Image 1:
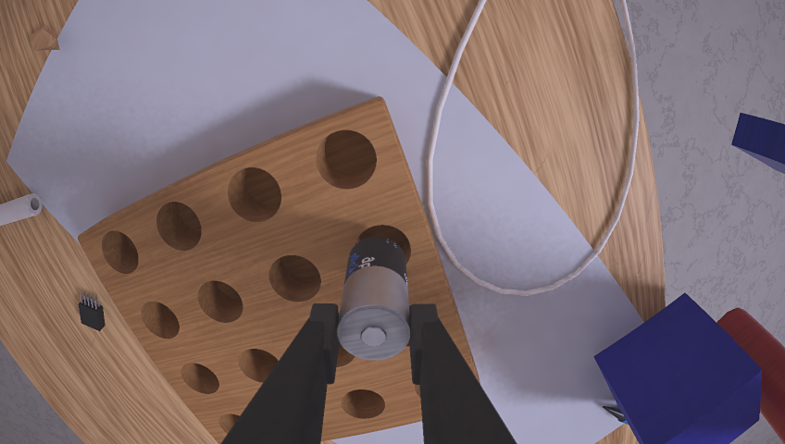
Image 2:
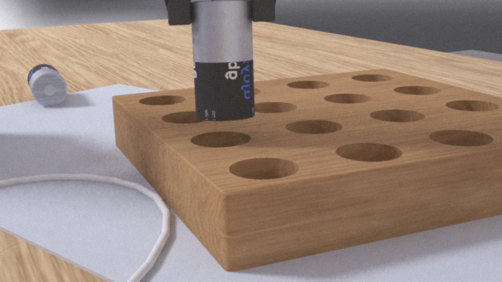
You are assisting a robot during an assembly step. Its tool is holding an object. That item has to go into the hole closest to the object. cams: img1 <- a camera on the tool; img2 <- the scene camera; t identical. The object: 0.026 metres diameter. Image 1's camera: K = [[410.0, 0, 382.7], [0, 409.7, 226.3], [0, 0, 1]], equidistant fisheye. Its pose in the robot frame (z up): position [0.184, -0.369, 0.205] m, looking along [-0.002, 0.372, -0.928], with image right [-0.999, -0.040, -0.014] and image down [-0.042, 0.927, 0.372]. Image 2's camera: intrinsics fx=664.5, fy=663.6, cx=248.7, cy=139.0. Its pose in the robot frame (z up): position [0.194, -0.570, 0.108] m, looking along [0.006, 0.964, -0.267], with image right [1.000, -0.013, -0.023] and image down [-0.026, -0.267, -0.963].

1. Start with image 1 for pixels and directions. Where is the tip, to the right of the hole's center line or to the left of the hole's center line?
left
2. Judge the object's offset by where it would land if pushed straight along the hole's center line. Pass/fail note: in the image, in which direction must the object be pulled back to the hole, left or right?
Right
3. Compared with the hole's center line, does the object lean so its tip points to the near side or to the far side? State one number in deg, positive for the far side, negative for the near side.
-4.2
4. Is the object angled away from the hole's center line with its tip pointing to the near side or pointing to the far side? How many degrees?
near side, 4.2°
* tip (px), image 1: [376, 261]
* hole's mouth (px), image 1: [382, 251]
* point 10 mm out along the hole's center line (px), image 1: [382, 260]
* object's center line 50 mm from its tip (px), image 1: [373, 335]
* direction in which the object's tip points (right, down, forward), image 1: [0.01, -0.44, 0.90]
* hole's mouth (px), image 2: [220, 139]
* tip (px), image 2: [225, 116]
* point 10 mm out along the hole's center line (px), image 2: [219, 117]
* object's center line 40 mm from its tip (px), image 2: [221, 24]
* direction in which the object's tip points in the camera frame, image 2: [0.03, 0.98, 0.20]
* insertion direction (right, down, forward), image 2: [0.02, 0.96, 0.27]
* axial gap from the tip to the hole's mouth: 10.0 mm
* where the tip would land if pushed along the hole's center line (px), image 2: [226, 138]
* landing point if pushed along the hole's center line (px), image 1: [377, 252]
